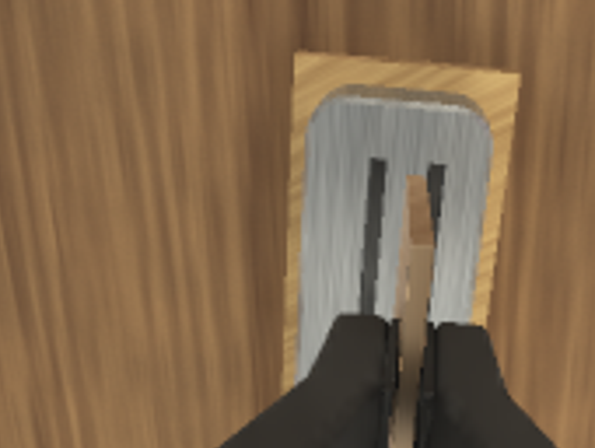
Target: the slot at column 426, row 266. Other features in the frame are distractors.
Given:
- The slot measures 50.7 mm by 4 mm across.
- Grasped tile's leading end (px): (404, 294)
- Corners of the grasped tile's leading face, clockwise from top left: (406, 174), (425, 175), (402, 402), (385, 401)
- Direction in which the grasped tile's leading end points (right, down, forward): [0.02, -0.40, 0.91]
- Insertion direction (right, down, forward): [0.06, -0.40, 0.91]
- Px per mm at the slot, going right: 4.1
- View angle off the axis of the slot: 20°
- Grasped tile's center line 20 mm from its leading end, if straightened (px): (401, 335)
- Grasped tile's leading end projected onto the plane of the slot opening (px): (409, 241)
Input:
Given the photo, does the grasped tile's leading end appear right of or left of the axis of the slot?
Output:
Left
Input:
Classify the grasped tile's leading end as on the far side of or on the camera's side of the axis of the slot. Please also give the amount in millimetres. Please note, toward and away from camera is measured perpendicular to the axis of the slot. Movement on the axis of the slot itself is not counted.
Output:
6.0 mm to the camera's side
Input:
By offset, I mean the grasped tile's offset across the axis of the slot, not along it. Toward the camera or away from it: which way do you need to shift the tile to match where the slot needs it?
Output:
Away
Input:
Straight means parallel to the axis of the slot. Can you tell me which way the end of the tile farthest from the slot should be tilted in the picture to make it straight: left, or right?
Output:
Left
